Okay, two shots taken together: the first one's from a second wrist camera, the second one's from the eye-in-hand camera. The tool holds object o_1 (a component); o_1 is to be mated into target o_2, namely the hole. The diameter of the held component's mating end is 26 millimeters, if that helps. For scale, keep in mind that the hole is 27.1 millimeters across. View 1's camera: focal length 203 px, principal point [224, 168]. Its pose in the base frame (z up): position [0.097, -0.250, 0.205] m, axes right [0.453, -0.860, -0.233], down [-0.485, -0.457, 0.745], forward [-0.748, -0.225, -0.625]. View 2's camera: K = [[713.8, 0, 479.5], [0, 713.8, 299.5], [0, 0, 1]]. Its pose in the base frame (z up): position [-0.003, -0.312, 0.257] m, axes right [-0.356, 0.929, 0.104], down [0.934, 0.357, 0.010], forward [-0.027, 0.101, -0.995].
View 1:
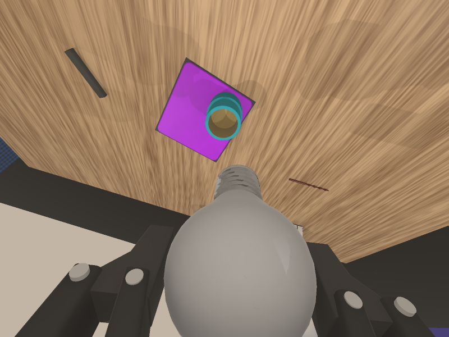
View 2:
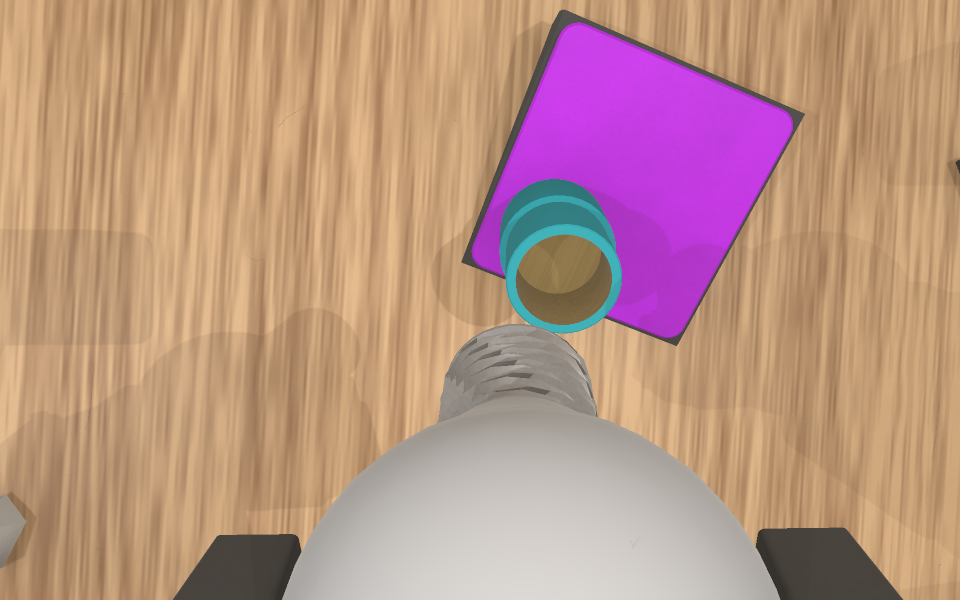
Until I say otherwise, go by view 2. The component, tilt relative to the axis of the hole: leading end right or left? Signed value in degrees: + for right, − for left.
-0.3
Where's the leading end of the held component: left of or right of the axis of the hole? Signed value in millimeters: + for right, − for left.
-13.0
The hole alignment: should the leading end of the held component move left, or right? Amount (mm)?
13.0 mm right
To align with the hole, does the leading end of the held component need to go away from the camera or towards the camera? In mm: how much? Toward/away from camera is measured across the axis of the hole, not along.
9.8 mm away
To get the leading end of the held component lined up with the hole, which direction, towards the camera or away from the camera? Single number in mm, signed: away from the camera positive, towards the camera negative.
9.8
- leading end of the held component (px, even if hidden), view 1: [237, 182]
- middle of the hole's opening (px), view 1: [223, 123]
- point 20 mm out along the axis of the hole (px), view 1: [221, 131]
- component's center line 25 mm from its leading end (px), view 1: [237, 210]
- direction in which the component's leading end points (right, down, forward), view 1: [0.05, -0.49, 0.87]
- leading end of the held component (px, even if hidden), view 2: [516, 386]
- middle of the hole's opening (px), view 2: [563, 280]
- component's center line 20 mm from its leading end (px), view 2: [519, 451]
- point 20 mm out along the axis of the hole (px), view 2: [569, 306]
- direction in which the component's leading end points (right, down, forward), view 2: [0.03, -0.38, 0.93]
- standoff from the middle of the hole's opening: 78.4 mm
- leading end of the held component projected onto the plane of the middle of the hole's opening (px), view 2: [513, 253]
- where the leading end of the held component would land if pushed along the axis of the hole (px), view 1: [236, 134]
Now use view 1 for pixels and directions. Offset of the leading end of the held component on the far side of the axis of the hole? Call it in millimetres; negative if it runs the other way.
9.2
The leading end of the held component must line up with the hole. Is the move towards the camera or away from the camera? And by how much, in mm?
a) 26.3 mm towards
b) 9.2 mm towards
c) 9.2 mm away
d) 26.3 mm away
b
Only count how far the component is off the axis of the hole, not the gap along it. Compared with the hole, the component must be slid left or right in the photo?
Left
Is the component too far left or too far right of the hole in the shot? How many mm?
Right, 13.4 mm
